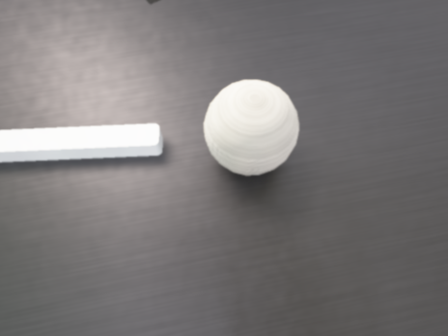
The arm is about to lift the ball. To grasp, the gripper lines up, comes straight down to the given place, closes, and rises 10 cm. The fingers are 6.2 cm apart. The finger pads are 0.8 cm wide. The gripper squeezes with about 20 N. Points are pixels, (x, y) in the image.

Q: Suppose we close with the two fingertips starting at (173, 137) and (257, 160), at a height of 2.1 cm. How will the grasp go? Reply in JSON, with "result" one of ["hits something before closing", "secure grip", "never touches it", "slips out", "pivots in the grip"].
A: {"result": "hits something before closing"}
